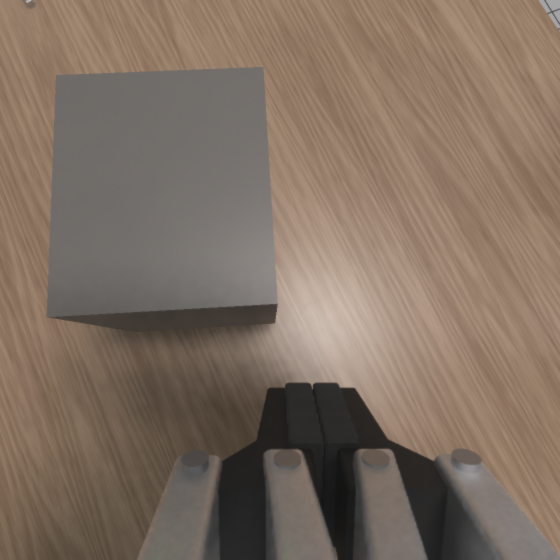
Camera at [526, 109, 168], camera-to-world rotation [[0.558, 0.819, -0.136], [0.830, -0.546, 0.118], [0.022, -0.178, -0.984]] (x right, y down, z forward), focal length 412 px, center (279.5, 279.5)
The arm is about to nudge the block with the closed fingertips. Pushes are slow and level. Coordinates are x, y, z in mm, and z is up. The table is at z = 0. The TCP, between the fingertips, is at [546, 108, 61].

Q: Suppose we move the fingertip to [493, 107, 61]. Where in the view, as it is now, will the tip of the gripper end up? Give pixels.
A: [196, 254]

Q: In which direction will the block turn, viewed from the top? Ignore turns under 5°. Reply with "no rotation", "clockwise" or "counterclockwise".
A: no rotation

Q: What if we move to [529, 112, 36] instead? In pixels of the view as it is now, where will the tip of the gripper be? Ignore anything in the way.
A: [283, 356]

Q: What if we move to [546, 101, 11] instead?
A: [284, 412]

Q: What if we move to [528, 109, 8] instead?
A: [273, 358]

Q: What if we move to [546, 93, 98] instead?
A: [256, 521]

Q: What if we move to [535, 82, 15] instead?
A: [222, 419]

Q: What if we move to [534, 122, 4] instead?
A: [311, 353]

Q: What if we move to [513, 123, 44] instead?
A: [285, 293]
